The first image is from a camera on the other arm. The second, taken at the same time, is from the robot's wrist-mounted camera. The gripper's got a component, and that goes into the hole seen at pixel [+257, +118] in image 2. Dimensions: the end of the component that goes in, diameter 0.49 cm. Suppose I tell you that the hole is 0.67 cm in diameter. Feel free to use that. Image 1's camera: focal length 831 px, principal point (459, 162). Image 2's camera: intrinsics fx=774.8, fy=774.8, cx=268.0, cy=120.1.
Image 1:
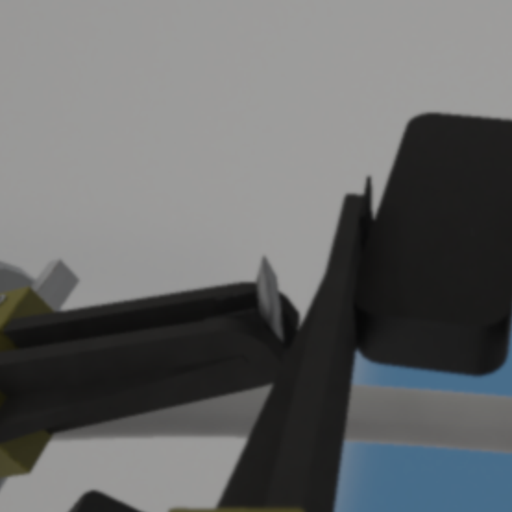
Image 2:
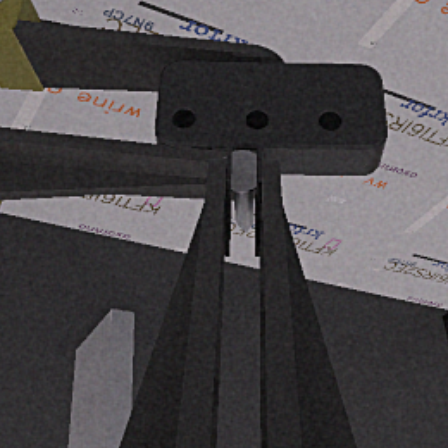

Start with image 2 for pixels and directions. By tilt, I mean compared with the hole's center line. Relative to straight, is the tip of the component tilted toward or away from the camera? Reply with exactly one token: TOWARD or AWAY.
AWAY

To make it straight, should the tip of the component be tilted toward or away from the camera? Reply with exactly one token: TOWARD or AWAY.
TOWARD

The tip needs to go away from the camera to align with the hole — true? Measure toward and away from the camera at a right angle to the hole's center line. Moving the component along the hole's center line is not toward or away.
Yes
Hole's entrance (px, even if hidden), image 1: (422, 265)
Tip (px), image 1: (263, 256)
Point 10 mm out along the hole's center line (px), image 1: (422, 294)
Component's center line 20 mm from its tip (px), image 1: (270, 315)
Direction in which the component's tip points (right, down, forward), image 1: [0.05, -0.80, -0.59]
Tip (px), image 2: (245, 231)
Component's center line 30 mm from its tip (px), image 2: (242, 178)
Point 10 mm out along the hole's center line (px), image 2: (257, 98)
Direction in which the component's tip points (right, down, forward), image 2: [0.00, 0.53, 0.85]
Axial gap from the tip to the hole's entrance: 0.2 mm
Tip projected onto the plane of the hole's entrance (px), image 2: (245, 231)
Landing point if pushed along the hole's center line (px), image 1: (263, 255)

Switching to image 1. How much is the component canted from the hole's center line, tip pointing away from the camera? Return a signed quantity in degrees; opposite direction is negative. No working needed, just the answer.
+1
